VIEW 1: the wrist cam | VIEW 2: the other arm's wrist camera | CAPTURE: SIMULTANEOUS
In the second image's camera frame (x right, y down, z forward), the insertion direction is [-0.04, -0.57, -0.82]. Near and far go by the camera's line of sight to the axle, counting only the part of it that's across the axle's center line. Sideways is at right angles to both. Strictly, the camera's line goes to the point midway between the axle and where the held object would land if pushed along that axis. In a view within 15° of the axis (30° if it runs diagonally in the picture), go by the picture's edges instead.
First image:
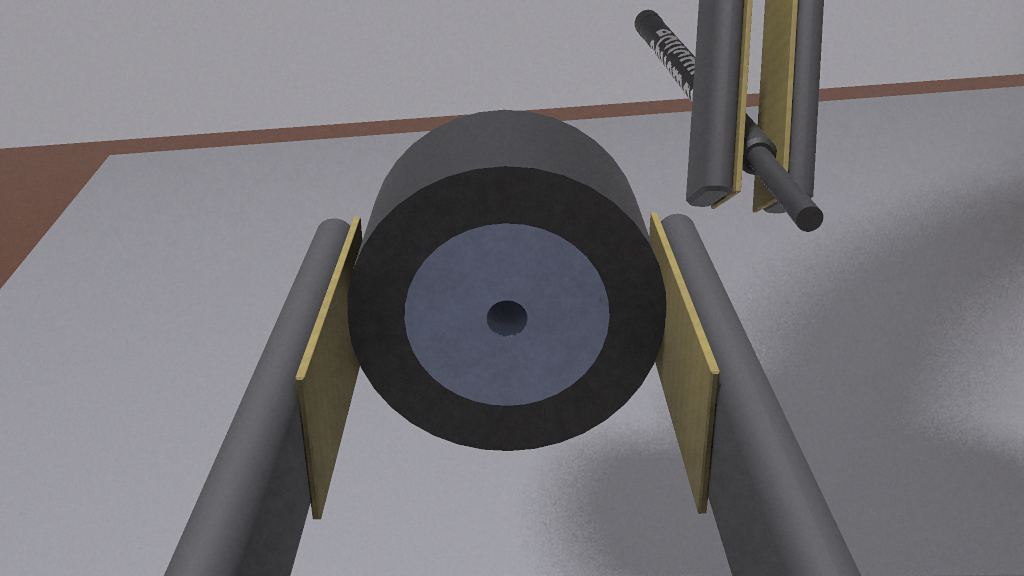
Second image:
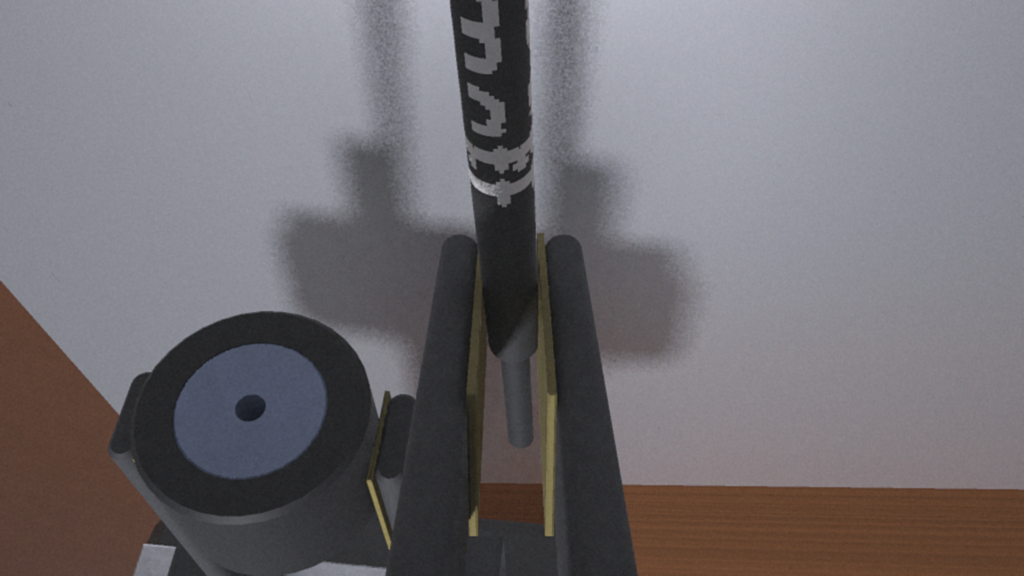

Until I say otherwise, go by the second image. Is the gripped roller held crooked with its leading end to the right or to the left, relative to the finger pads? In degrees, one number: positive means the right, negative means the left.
0
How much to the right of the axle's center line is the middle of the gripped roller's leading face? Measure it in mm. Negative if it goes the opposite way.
-33.3
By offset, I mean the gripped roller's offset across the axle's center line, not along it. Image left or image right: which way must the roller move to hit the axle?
Image right
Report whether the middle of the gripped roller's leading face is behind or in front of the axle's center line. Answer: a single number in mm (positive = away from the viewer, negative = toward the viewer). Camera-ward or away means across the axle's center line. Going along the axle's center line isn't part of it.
18.0
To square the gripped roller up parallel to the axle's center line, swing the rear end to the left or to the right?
Right
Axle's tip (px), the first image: (809,219)
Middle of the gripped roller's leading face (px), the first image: (506,239)
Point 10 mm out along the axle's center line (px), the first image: (836,251)
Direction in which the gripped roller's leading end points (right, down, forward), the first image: [-0.01, -0.43, 0.90]
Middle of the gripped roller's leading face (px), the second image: (250,407)
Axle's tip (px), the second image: (520,436)
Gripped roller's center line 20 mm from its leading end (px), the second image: (280,468)
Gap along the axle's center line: 0.6 mm
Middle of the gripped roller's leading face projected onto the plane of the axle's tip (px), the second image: (249,405)
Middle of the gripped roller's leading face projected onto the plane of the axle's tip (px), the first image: (505,238)
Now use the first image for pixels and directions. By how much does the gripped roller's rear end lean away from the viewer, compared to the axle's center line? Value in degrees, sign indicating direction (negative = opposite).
-1
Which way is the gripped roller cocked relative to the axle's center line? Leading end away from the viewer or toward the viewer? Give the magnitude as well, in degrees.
Away, 1°
